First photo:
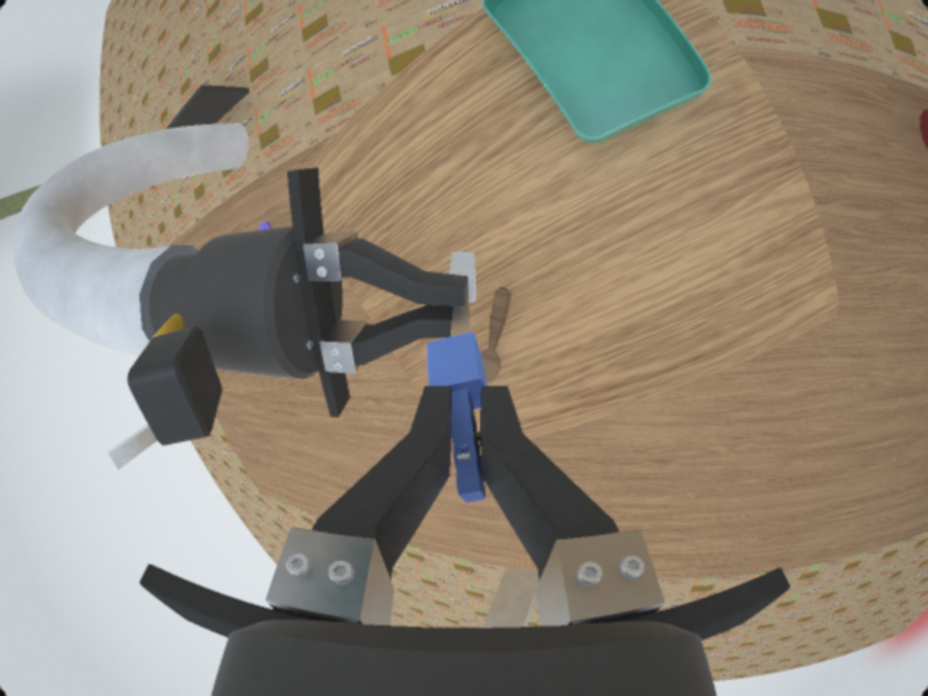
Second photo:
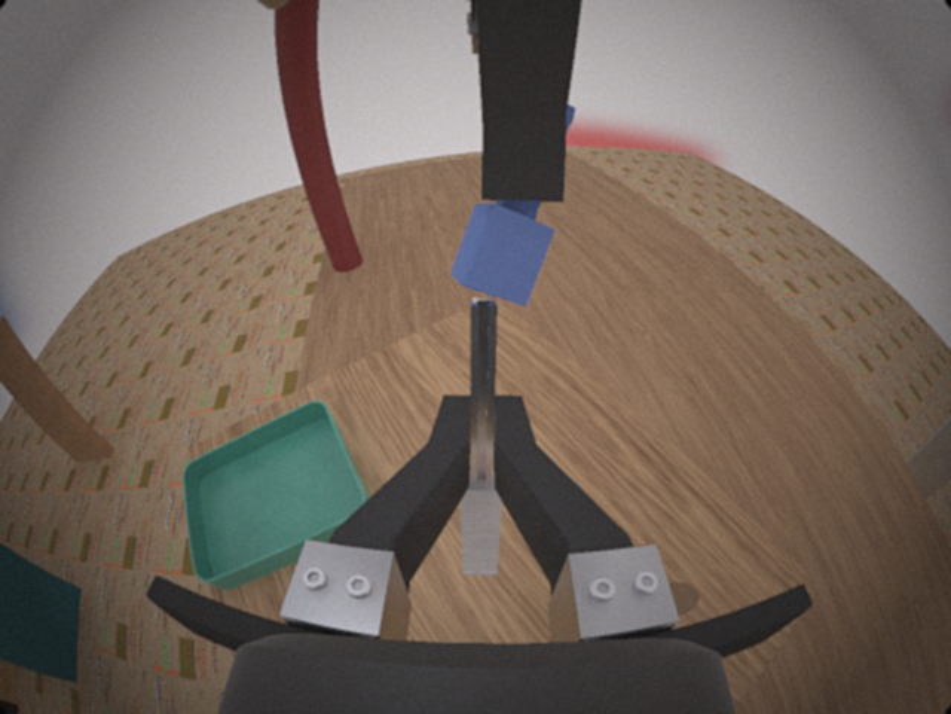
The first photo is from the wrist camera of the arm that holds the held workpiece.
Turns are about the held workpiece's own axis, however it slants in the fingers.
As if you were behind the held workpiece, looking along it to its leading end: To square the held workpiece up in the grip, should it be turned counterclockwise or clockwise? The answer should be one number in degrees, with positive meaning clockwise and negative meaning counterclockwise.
14

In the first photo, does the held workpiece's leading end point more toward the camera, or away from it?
Away

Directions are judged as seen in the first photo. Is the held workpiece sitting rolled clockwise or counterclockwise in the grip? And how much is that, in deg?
Counterclockwise, 14°

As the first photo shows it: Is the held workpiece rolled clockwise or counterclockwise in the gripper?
Counterclockwise
